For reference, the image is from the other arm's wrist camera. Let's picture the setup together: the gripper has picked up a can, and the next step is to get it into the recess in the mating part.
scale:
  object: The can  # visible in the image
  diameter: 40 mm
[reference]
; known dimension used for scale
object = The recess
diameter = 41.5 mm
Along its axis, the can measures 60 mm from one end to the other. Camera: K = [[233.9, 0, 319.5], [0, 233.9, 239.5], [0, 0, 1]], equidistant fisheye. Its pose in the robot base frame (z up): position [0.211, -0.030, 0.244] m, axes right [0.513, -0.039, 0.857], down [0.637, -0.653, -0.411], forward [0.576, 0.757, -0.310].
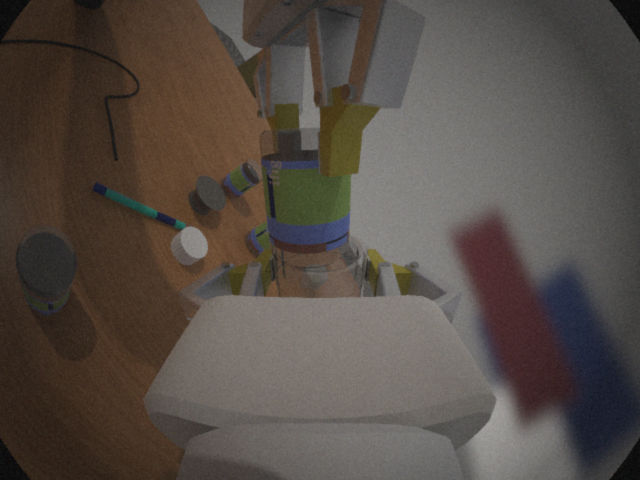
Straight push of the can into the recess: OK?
No. Move the can 5.4 mm right and 2.6 mm away from the camera. Then slide it straight in.

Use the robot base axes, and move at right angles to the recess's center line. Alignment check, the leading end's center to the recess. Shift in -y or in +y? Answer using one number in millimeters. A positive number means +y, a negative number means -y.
2.5

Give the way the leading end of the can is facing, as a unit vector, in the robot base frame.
[0.84, -0.22, -0.49]

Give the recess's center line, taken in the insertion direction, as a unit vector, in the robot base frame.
[0.83, -0.24, -0.51]
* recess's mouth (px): [320, 247]
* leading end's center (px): [309, 248]
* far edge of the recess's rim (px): [319, 230]
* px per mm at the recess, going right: 1.9
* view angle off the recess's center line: 61.5°
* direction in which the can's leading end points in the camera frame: [0.02, 0.88, 0.47]

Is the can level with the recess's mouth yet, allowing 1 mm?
yes
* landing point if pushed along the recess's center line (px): [309, 249]
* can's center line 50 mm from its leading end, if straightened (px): [308, 149]
